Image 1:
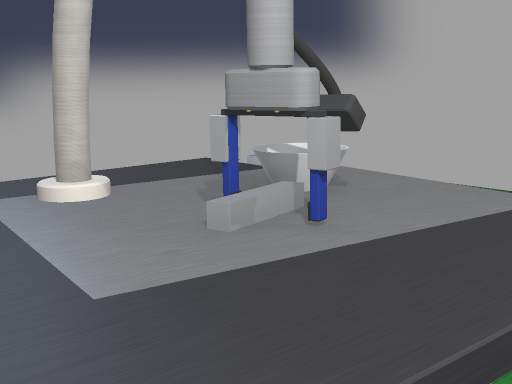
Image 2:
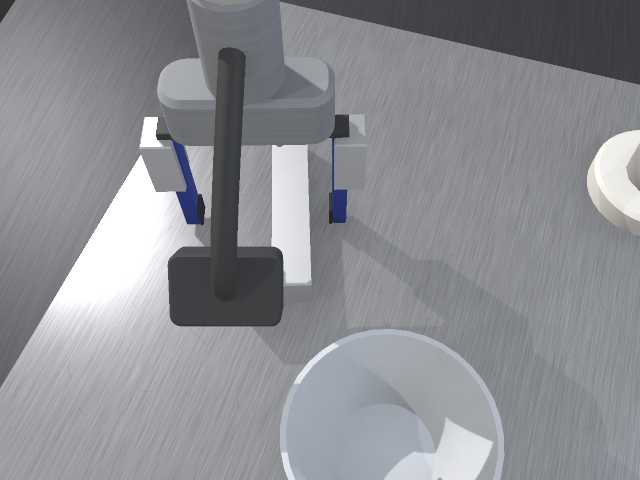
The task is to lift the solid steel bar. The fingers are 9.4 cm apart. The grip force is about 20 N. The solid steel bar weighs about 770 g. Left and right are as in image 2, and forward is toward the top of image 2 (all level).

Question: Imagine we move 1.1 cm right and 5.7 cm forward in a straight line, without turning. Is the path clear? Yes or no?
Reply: Yes
